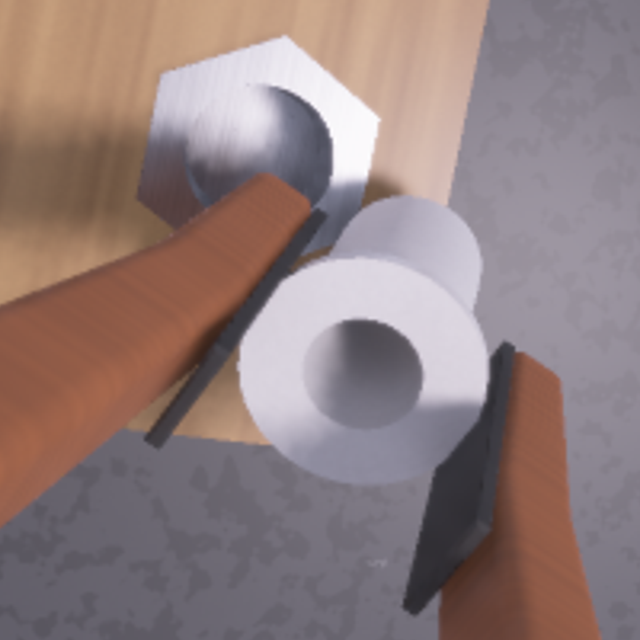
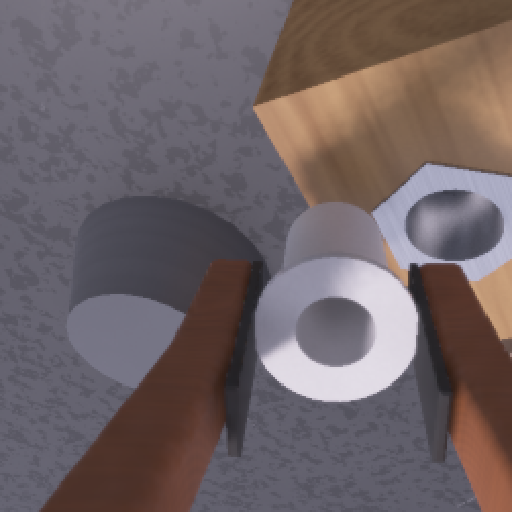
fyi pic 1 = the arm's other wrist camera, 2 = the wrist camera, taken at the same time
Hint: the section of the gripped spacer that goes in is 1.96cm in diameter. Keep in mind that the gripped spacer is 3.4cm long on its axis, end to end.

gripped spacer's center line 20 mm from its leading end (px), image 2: (335, 293)
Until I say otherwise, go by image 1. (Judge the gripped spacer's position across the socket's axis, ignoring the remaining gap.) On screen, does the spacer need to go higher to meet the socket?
Yes
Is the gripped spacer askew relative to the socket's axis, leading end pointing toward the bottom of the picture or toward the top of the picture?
up
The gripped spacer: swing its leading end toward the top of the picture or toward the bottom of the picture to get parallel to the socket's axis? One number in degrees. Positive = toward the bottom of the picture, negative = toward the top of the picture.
+11.7
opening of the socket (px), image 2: (453, 226)
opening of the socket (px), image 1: (261, 157)
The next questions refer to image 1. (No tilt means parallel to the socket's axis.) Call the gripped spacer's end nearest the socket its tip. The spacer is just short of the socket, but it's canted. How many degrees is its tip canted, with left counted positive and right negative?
-18.0°
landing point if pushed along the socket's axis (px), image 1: (396, 254)
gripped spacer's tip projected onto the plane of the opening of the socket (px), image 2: (340, 214)
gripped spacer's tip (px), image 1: (408, 265)
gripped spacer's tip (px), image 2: (334, 247)
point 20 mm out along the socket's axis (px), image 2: (451, 298)
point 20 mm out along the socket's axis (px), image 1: (269, 166)
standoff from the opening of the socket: 10 mm
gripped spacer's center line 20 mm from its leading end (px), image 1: (384, 324)
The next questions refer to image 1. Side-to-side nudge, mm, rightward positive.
-19 mm
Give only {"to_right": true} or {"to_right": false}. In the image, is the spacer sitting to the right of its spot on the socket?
{"to_right": true}
